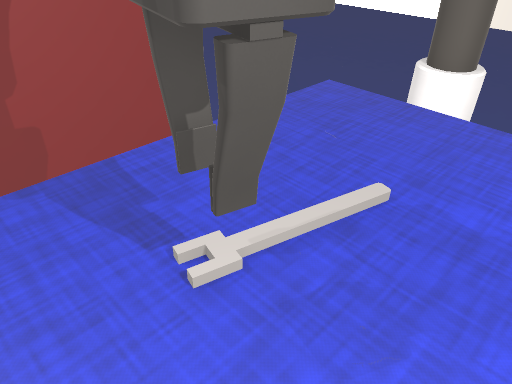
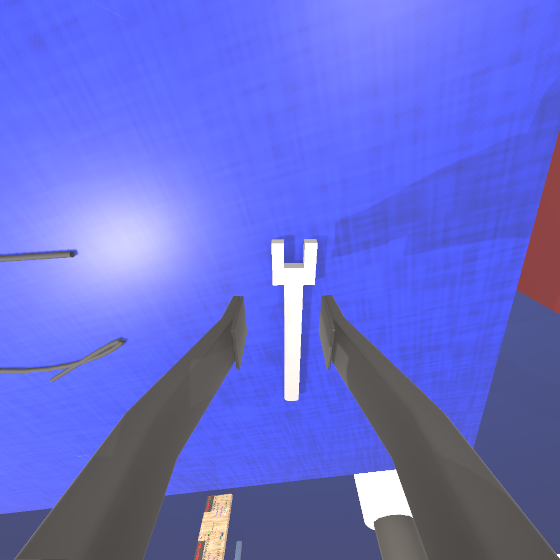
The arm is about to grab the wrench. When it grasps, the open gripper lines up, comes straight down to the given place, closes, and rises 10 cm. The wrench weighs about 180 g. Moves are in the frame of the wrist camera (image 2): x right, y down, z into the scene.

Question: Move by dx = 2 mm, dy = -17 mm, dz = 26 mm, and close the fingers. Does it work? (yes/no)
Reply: no

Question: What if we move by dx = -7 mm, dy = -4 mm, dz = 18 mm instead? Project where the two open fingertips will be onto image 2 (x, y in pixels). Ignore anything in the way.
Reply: (238, 303) and (302, 302)

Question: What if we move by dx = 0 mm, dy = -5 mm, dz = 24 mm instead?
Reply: (251, 300) and (313, 300)
